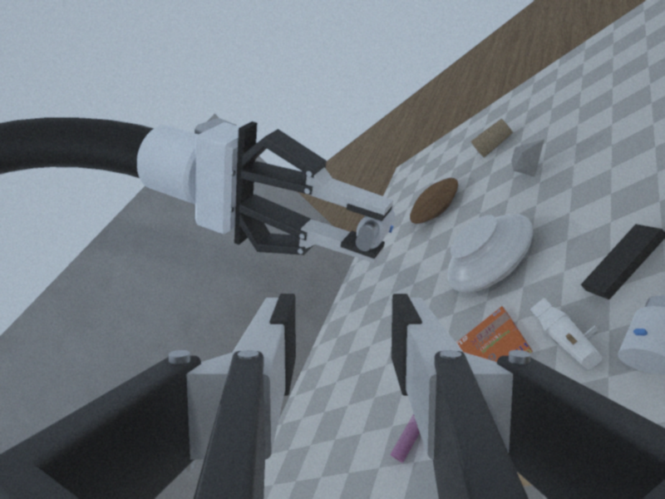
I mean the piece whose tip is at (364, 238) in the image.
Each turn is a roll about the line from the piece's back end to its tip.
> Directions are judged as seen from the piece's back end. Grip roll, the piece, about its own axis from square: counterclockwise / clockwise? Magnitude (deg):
counterclockwise, 5 deg
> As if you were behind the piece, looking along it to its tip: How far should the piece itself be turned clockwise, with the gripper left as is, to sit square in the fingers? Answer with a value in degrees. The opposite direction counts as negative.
5
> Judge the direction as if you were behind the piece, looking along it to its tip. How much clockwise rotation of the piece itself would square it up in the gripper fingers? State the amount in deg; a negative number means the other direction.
5
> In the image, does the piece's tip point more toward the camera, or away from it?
toward
